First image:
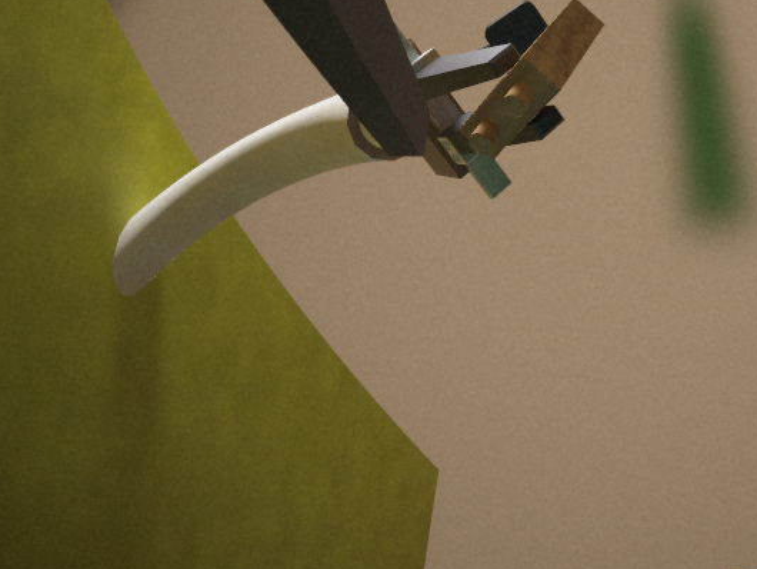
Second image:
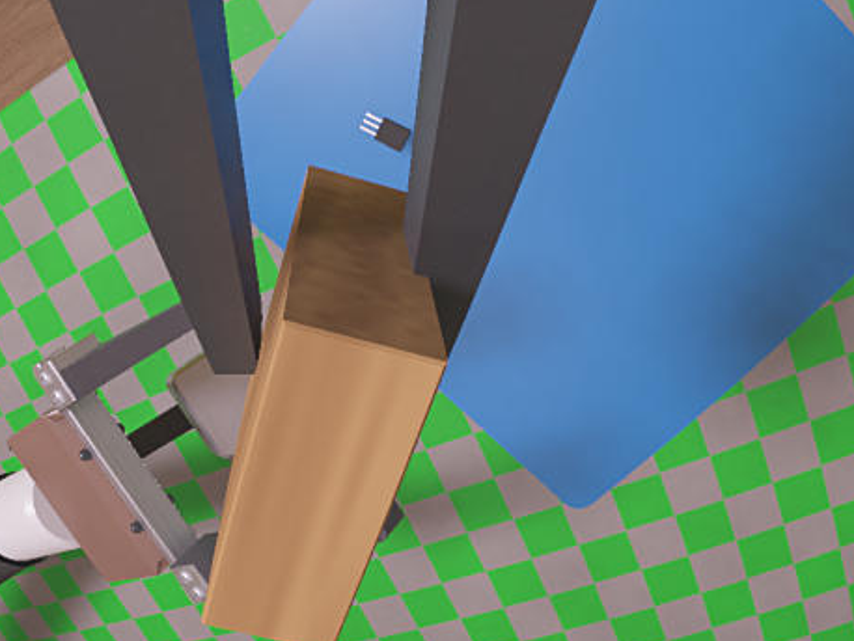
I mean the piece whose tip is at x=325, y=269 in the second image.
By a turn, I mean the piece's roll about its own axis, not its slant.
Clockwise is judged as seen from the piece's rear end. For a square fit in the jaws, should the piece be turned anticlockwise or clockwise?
anticlockwise
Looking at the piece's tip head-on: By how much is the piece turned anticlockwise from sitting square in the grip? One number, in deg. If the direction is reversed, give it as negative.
16
